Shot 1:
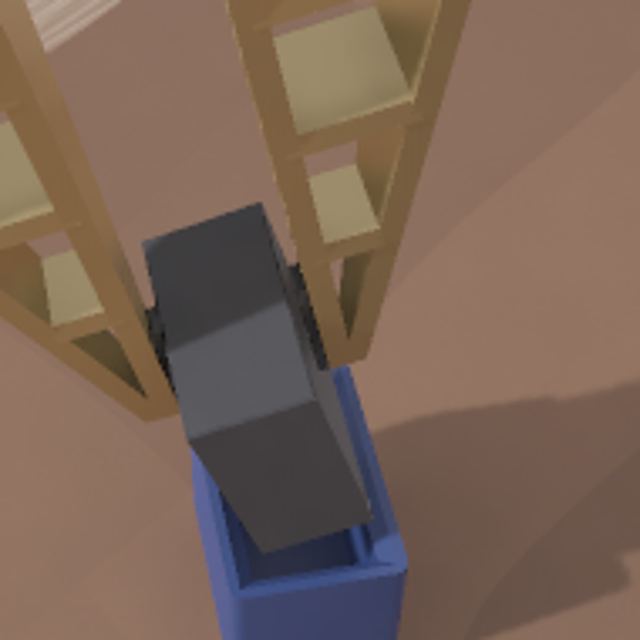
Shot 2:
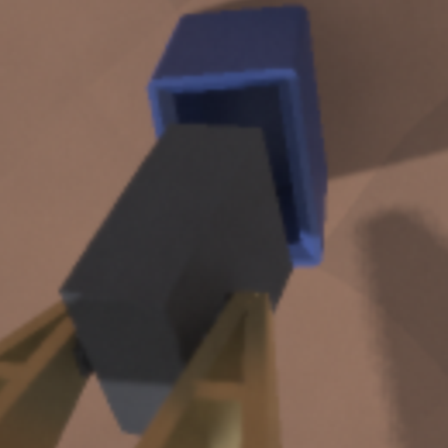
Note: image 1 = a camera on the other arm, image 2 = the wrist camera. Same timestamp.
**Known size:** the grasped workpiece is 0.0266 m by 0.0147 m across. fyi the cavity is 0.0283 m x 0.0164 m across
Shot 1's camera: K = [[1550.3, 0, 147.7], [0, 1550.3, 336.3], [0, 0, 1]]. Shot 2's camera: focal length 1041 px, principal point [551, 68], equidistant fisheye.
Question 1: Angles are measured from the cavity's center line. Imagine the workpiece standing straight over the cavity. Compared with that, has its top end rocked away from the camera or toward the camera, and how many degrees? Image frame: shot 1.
Toward the camera, 12 degrees.
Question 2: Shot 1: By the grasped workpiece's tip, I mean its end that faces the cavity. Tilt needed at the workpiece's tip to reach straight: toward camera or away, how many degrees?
Toward, 12°
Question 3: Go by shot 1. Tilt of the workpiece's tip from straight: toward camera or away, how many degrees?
Away, 12°
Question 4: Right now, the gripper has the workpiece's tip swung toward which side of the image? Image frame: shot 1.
Right
